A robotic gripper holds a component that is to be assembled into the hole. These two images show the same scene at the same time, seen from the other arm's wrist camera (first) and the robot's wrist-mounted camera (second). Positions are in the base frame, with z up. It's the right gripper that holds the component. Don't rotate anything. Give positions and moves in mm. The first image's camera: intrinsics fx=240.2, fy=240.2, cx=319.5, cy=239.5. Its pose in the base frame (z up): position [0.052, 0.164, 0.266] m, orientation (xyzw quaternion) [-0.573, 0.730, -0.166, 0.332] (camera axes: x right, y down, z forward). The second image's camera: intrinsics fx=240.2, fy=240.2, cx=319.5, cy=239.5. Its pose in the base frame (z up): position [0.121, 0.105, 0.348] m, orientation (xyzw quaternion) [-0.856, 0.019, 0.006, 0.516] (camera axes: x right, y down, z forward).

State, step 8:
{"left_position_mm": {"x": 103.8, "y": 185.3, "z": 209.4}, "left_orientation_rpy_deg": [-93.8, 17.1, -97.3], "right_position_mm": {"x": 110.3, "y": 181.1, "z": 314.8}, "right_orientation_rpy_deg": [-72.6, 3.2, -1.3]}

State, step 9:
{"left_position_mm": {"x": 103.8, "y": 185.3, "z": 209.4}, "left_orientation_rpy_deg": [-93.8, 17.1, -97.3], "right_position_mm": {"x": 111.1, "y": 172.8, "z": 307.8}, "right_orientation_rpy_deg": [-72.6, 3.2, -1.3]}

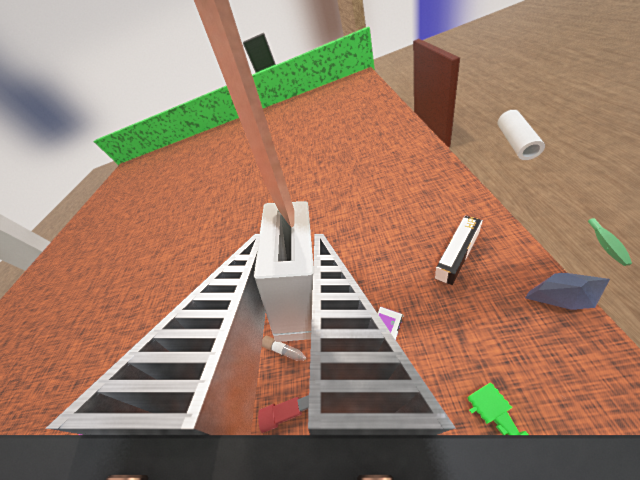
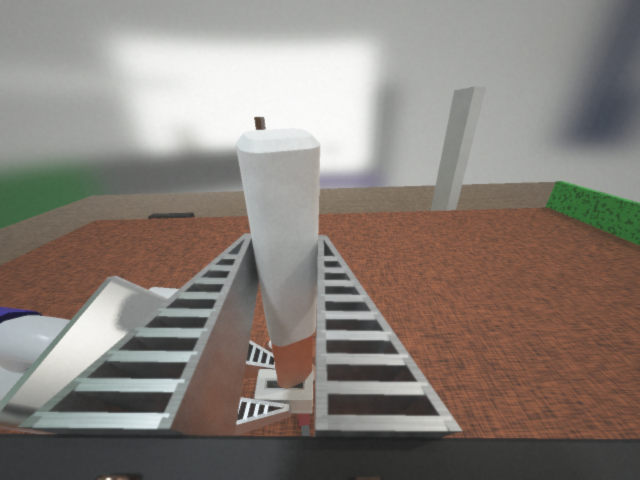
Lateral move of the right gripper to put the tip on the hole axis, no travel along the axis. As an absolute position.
{"x": 105.3, "y": 173.2, "z": 308.2}
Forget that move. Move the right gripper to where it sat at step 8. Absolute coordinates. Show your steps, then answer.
Now at {"x": 111.1, "y": 172.8, "z": 307.8}
Move by {"x": -0.8, "y": 8.3, "z": 7.0}
x: 111.1 - 0.8 = 110.3
y: 172.8 + 8.3 = 181.1
z: 307.8 + 7.0 = 314.8
Answer: {"x": 110.3, "y": 181.1, "z": 314.8}
